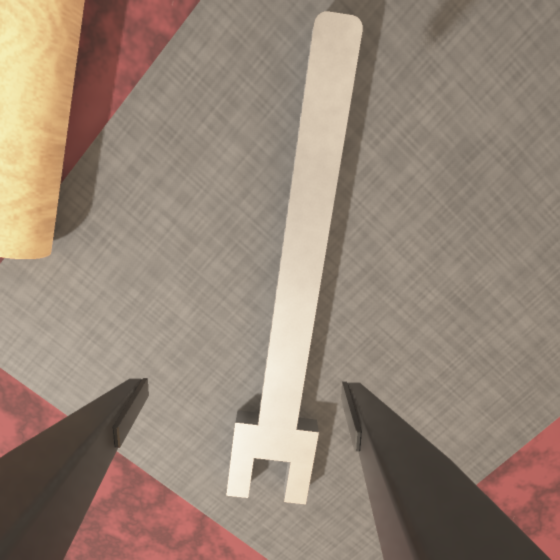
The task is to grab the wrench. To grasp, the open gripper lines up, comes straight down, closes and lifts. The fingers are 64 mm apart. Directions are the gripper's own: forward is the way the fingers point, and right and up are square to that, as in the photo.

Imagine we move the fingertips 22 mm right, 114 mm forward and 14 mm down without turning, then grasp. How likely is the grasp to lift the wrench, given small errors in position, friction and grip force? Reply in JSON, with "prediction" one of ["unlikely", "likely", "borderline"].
{"prediction": "borderline"}

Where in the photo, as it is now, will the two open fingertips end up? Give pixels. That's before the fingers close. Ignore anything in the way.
(242, 312) and (350, 314)
